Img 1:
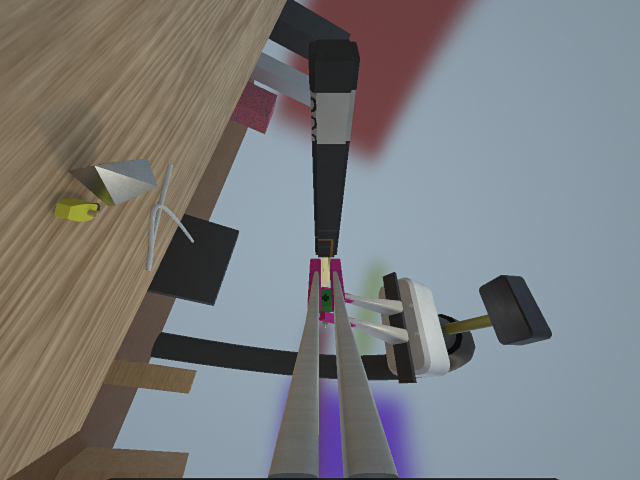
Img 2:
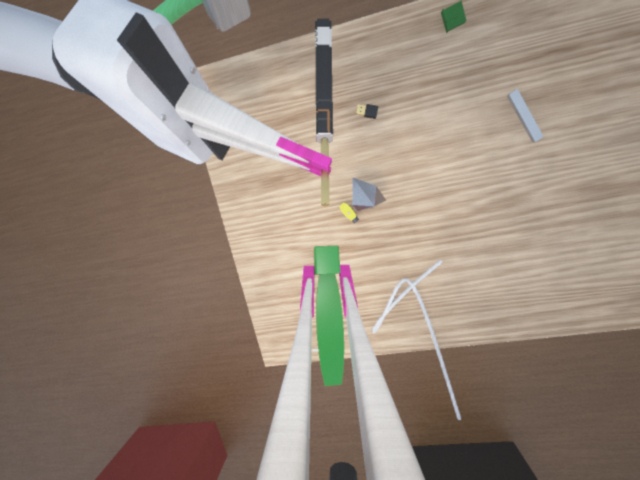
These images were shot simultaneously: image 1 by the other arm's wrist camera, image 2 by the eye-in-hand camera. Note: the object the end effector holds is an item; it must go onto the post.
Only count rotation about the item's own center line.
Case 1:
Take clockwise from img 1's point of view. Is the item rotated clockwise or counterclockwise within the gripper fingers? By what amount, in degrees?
4.7° counterclockwise
